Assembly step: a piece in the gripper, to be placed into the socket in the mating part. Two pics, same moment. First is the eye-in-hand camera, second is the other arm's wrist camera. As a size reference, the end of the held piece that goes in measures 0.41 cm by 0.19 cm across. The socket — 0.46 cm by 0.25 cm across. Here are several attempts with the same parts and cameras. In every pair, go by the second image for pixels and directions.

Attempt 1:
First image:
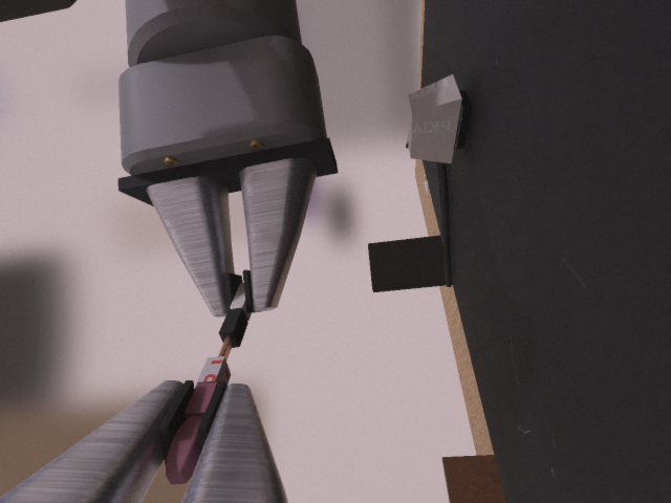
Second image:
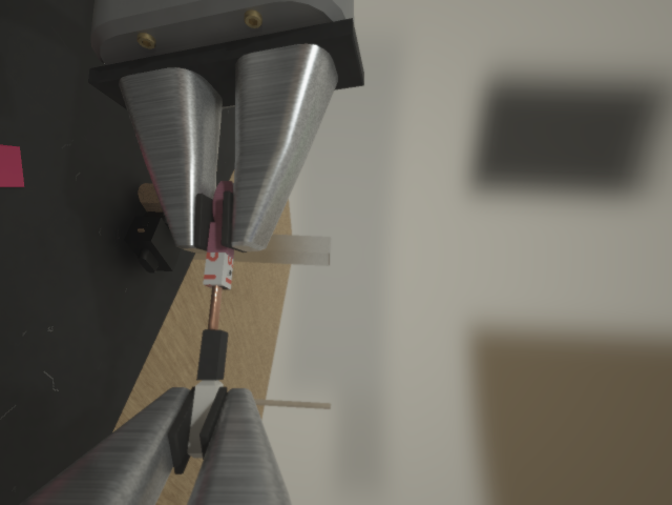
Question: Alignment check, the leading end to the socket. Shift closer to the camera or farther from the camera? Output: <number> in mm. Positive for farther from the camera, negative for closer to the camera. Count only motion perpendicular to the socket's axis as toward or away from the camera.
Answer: 0.6

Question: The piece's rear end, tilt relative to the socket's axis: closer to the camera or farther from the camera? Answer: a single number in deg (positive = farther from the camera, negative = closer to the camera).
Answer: 0

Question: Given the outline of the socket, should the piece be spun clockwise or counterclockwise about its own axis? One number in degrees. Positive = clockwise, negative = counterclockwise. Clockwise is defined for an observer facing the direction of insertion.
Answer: -4
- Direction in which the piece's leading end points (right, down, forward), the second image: [-0.01, 0.96, -0.29]
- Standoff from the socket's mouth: 0.2 mm

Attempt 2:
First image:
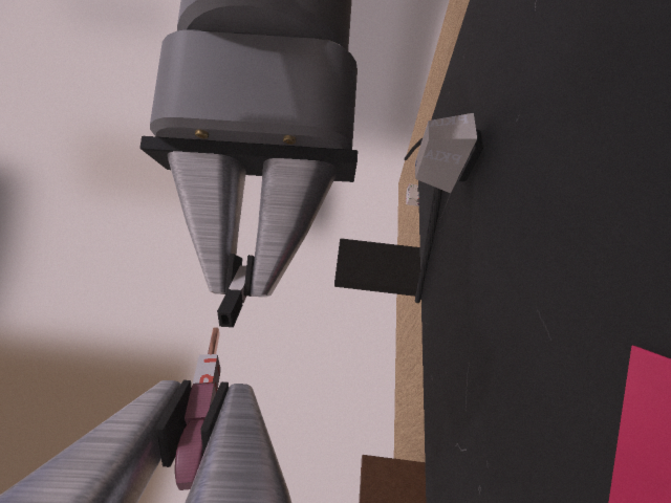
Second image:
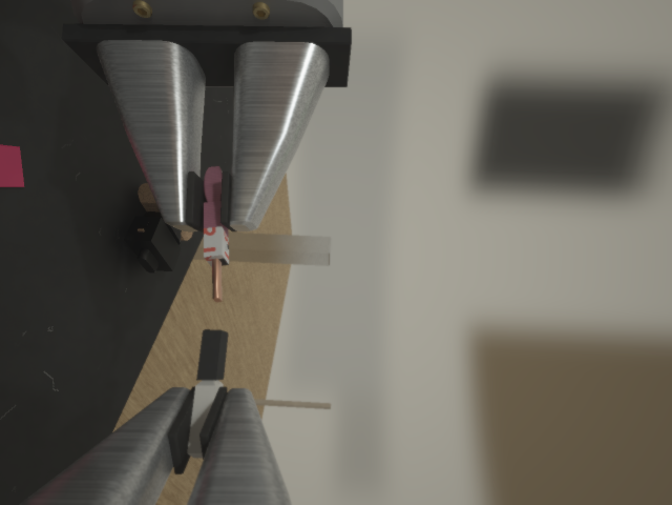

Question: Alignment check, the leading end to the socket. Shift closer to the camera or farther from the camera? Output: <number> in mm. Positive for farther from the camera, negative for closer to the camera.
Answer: 2.3

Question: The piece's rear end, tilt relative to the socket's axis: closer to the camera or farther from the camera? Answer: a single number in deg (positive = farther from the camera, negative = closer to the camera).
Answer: 9

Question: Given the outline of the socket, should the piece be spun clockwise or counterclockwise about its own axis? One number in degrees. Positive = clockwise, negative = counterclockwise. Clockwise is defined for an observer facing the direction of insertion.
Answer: 0
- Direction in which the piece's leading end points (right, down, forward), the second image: [0.15, 0.90, -0.40]
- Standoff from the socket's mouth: 8.3 mm

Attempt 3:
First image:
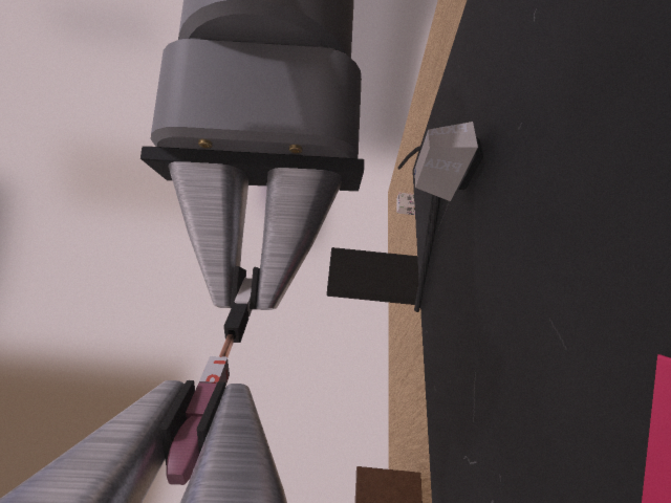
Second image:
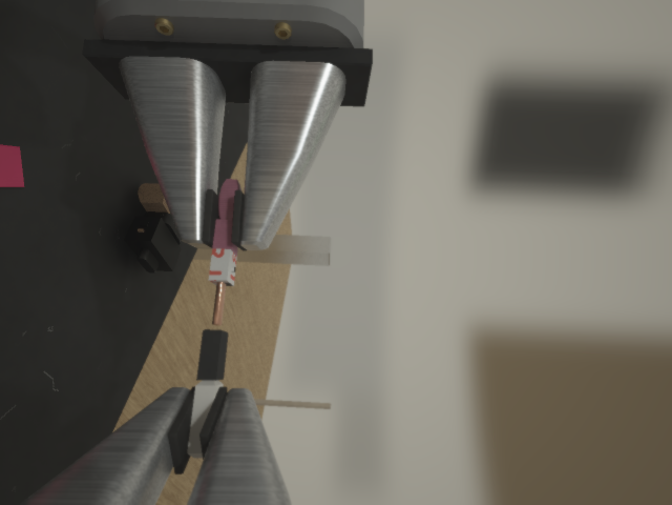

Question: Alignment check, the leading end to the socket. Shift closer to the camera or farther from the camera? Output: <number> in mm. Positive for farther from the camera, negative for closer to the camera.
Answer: 0.0

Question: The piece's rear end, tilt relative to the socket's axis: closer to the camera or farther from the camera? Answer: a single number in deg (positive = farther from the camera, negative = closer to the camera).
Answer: 0

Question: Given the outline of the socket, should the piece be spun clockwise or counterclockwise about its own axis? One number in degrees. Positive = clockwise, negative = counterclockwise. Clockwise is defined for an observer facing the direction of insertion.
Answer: 0
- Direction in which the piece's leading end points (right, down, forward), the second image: [-0.02, 0.95, -0.30]
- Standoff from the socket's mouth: 1.6 mm

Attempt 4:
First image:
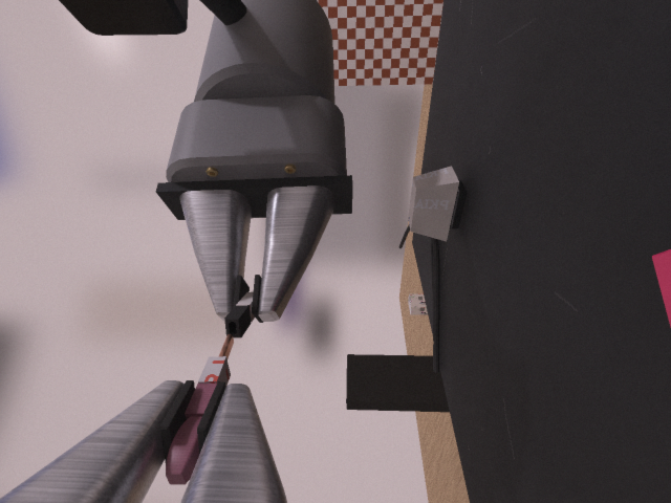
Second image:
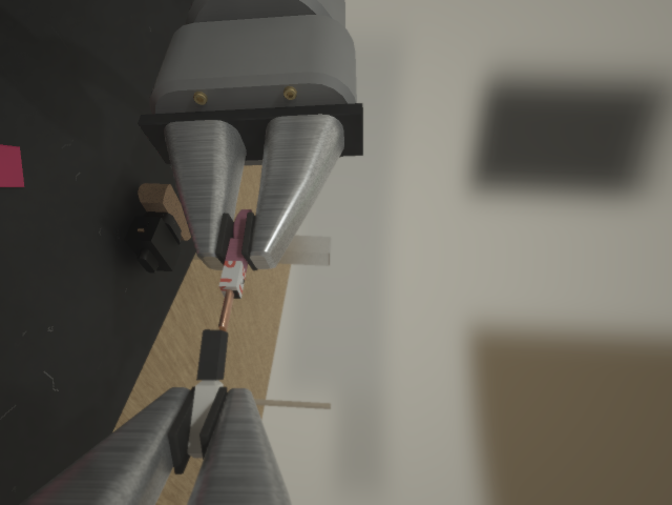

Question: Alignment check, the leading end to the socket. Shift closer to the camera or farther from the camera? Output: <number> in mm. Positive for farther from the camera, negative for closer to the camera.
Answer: -2.9

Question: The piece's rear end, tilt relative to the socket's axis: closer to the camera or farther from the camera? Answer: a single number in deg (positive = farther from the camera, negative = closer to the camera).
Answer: 17

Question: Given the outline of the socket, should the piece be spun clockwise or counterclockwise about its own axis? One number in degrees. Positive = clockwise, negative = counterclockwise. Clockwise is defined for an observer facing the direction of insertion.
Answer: 0
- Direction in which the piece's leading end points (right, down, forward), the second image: [-0.02, 0.81, -0.58]
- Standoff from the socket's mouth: 0.8 mm

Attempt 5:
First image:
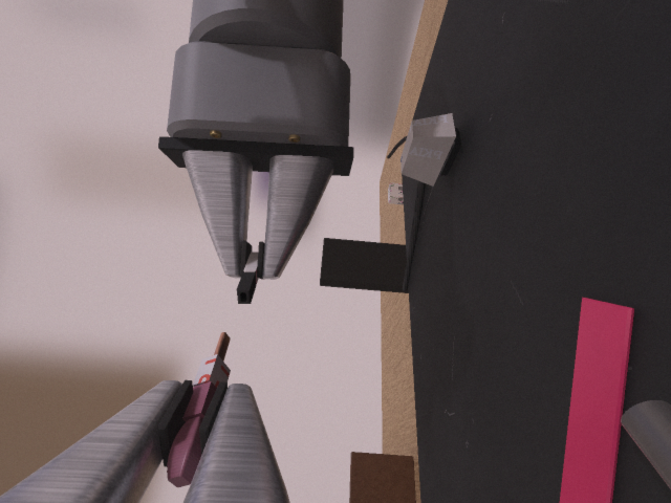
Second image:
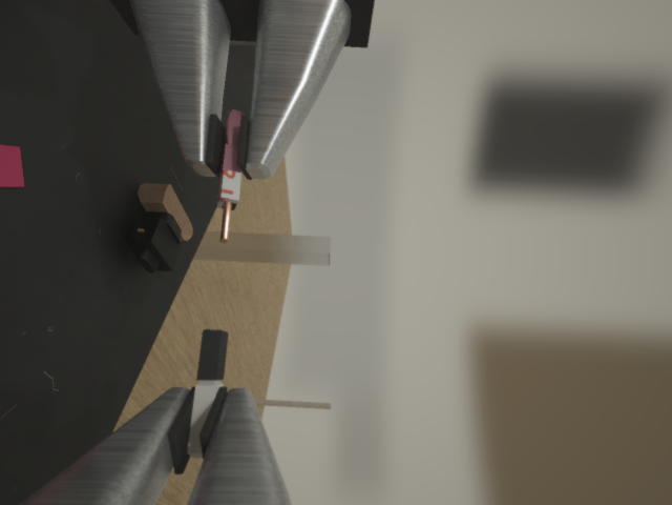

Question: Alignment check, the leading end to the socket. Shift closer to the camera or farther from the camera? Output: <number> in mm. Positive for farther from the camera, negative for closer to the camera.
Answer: 3.3

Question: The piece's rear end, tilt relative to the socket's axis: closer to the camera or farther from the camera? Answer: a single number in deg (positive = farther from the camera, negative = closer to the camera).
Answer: 1
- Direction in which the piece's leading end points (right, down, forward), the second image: [0.01, 0.95, -0.32]
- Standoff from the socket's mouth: 25.9 mm
